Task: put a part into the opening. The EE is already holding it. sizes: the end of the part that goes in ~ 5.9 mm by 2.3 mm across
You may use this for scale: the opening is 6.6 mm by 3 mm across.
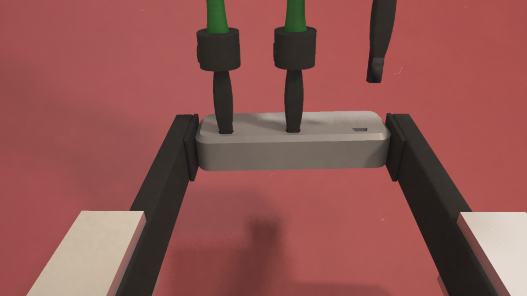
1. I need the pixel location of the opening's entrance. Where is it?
(360, 129)

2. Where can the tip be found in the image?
(374, 82)

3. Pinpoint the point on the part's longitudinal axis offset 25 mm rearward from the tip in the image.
(383, 12)

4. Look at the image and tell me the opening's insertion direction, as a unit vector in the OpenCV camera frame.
[0.02, 0.86, 0.50]

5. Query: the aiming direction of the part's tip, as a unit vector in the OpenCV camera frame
[0.01, 0.88, 0.47]

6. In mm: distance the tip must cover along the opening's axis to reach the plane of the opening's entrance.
24 mm

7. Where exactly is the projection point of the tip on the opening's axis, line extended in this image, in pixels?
(366, 76)

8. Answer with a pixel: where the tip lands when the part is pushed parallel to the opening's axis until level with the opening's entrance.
(366, 136)

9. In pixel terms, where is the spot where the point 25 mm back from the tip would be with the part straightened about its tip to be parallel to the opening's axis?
(383, 13)

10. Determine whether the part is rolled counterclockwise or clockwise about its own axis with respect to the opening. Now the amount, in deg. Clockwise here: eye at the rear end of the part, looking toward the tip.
Can't tell exactly from this view: somewhere between 23 deg clockwise and 7 deg counterclockwise. A closer look or another angle would help.

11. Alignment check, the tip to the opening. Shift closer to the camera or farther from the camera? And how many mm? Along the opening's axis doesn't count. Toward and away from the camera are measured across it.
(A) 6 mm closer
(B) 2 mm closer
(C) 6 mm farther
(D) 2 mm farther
C

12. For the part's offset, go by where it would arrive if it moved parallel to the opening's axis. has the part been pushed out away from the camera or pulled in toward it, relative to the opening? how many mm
pulled in toward the camera, 6 mm

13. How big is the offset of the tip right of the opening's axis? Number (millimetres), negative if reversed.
3

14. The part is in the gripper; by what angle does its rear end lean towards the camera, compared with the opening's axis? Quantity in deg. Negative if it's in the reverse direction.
-2
